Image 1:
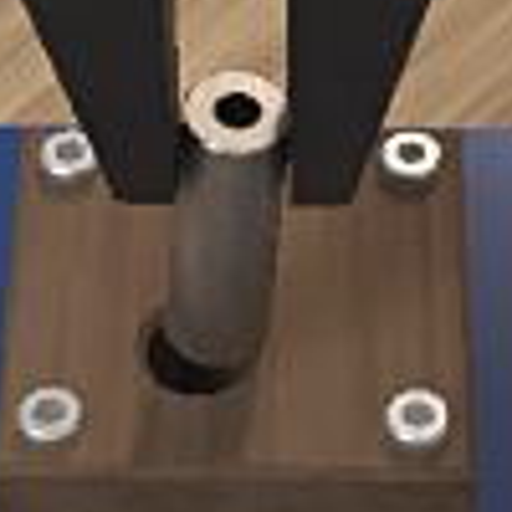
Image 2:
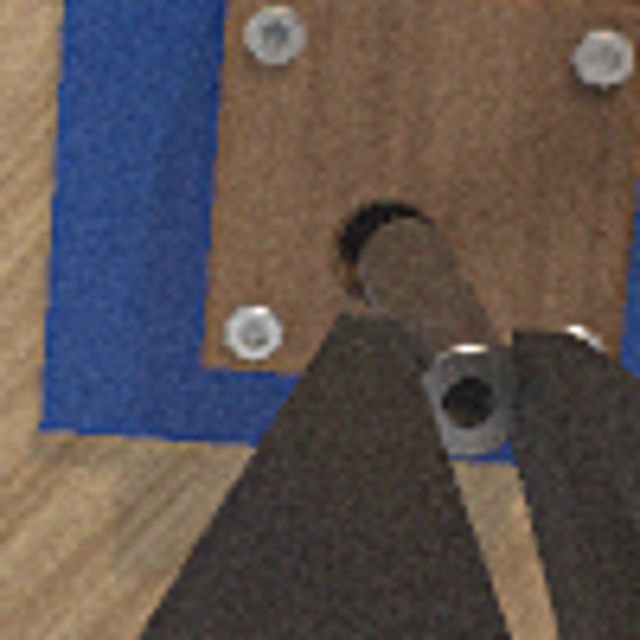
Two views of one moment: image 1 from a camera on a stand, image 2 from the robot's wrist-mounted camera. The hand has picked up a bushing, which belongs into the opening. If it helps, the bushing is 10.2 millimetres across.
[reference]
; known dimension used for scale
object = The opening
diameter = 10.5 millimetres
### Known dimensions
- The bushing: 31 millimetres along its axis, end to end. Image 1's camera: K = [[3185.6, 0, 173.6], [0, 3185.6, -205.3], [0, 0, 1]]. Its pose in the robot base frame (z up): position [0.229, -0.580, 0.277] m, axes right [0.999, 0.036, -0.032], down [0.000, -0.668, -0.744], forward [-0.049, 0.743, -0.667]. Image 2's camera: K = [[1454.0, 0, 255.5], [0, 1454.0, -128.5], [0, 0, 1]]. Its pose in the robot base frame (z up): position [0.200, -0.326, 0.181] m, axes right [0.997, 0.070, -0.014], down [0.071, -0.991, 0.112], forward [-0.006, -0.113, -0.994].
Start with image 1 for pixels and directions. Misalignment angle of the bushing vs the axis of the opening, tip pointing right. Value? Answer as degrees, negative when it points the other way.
-5
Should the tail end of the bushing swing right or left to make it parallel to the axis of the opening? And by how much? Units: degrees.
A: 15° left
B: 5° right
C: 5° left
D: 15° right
C
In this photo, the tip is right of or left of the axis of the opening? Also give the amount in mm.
Right, 1.9 mm
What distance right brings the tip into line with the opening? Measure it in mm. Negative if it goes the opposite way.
-1.9
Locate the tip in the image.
(216, 325)
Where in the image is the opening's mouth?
(198, 345)
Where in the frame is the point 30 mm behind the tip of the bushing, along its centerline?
(236, 118)
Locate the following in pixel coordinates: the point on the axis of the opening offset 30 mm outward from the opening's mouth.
(189, 140)
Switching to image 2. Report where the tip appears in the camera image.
(406, 264)
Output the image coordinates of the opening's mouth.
(386, 253)
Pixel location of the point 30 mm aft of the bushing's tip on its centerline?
(466, 397)
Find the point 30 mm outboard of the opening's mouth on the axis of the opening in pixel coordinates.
(412, 379)
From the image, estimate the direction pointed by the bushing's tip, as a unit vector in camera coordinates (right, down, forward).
[-0.07, -0.12, 0.99]
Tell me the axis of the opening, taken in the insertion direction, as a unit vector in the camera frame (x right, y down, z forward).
[0.01, -0.11, 0.99]
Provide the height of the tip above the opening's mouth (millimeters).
3.1 mm
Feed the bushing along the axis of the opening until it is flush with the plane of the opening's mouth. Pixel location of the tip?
(403, 253)
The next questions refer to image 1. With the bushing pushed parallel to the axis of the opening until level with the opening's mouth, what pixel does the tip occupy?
(217, 344)
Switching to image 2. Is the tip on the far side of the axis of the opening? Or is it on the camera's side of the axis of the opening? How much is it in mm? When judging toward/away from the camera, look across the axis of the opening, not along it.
Far side, 0.4 mm
